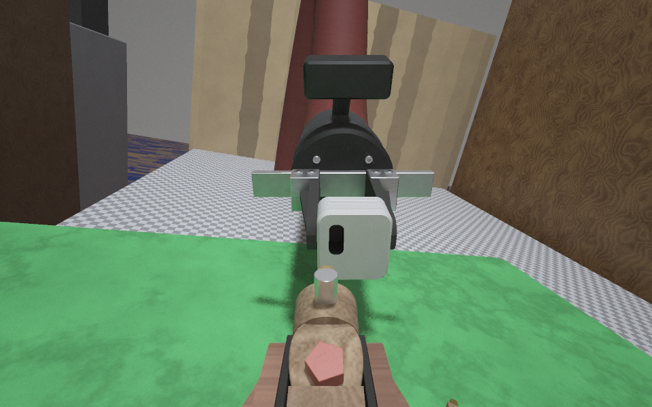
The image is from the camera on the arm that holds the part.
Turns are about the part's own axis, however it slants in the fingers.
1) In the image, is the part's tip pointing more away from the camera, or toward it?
away
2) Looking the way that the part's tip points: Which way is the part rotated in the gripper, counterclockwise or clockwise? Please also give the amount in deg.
0°
